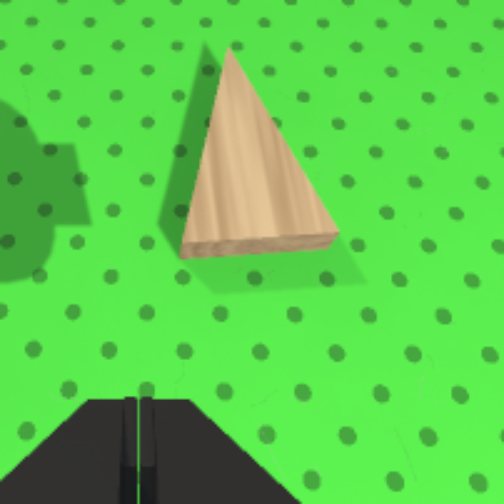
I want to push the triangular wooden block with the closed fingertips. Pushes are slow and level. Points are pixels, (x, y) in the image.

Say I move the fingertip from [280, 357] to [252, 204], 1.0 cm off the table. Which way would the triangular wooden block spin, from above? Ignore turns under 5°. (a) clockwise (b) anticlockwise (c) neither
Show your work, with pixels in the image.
In the image, it goes mostly up.
The center of mass is at [245, 177].
The push's line passes through the center of mass.
Pushing up, through the center of mass, slides it with almost no turn.
Answer: c
